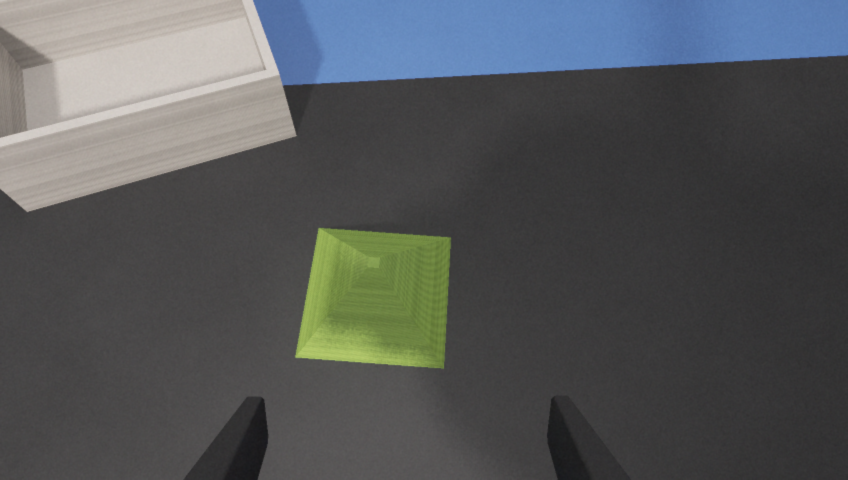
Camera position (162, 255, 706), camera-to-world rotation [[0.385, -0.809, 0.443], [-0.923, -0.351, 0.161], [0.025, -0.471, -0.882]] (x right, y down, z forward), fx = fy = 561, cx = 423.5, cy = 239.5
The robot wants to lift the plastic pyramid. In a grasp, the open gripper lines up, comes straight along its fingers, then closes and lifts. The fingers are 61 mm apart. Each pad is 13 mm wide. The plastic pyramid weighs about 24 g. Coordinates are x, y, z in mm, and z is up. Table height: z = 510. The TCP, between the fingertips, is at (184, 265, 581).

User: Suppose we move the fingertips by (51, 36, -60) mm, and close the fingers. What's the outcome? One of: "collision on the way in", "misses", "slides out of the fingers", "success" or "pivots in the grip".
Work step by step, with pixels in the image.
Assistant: Open fingertips: (287, 274) and (456, 274)
Their height above the table: 11 mm
Way in: clear.
The fingers overlap it by 15 mm from their tips.
They meet a corner or a slope.
That's too steep for friction to hold.
Answer: slides out of the fingers

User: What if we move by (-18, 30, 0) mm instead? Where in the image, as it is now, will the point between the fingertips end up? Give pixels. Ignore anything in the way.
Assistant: (243, 439)

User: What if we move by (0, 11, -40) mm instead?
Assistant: (371, 428)

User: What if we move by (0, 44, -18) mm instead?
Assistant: (251, 362)

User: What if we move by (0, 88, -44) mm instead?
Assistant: (147, 330)
